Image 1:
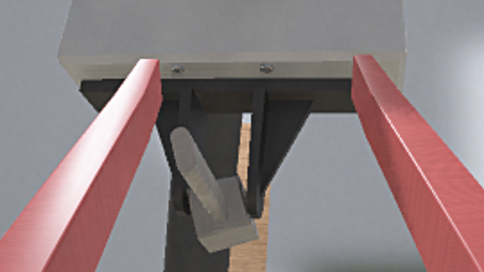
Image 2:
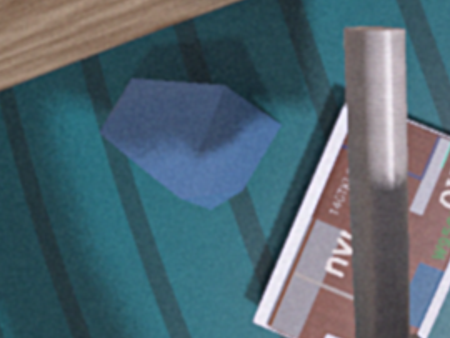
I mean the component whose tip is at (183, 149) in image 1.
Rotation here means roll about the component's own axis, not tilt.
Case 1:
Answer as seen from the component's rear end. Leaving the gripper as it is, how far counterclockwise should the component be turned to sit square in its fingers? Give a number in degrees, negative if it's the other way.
20
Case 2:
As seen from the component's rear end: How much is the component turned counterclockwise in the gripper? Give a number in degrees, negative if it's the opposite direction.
-20
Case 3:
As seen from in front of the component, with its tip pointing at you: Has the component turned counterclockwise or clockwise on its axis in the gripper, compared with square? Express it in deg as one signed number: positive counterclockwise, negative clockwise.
20
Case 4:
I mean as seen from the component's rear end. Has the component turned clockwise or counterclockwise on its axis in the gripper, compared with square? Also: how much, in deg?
Clockwise, 20°
